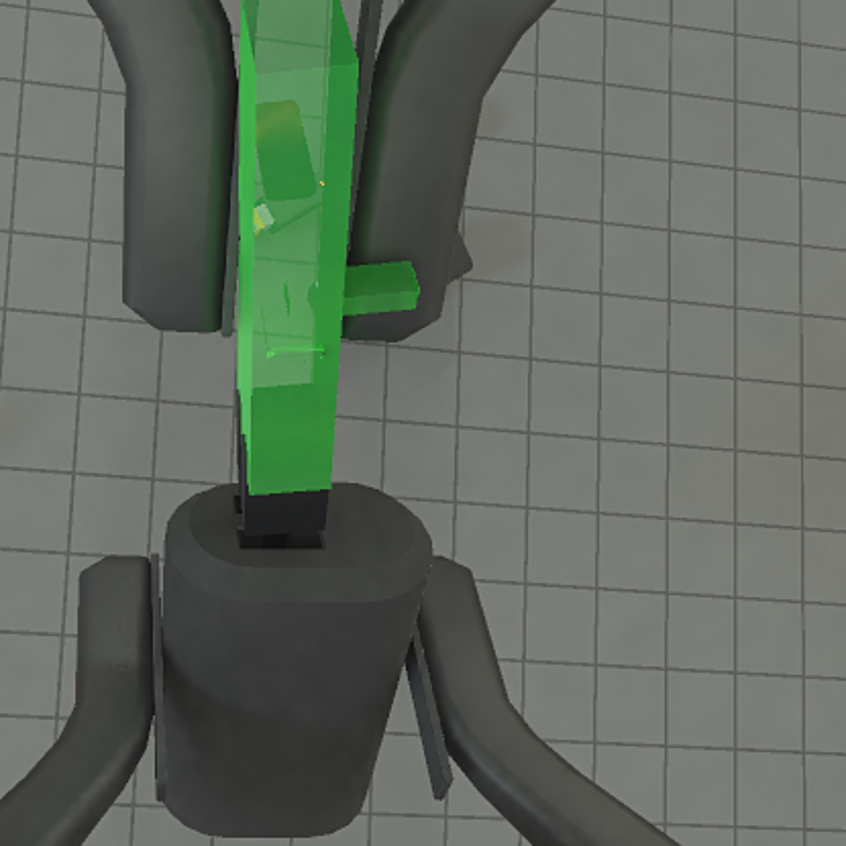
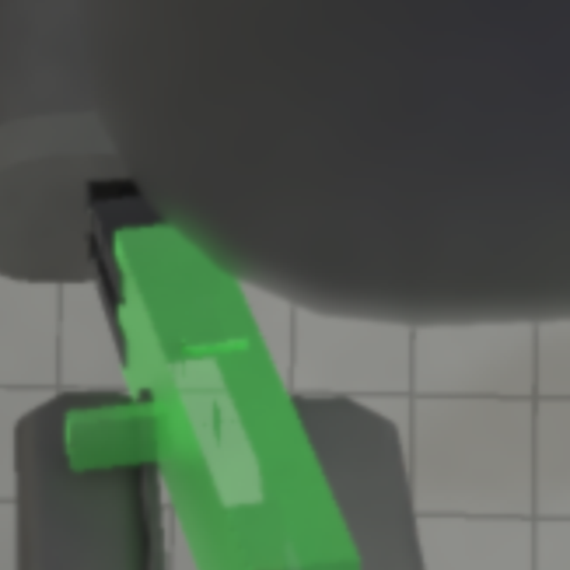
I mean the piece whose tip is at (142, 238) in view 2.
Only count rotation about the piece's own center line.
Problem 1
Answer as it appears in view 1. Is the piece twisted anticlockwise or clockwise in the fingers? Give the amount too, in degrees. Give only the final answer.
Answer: 6° anticlockwise
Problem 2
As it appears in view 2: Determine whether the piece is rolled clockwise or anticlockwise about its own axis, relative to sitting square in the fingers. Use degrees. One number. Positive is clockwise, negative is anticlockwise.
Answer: -6
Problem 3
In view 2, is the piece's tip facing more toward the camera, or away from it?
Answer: Away
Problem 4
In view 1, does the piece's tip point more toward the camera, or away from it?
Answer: Away
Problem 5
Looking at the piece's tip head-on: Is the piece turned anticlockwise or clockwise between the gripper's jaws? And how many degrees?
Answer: 6° clockwise
